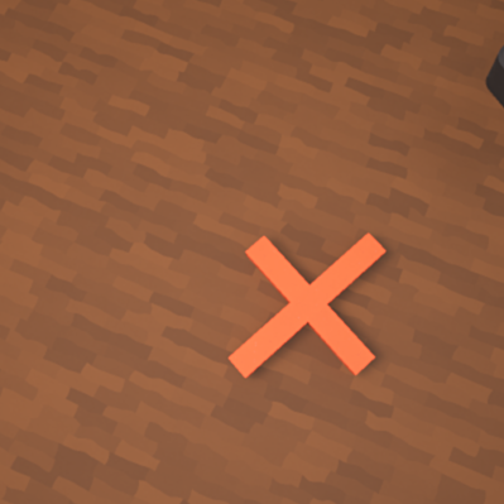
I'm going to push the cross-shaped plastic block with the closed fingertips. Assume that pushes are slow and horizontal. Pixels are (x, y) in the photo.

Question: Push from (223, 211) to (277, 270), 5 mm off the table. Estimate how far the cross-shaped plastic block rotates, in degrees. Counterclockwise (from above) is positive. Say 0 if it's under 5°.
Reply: 0
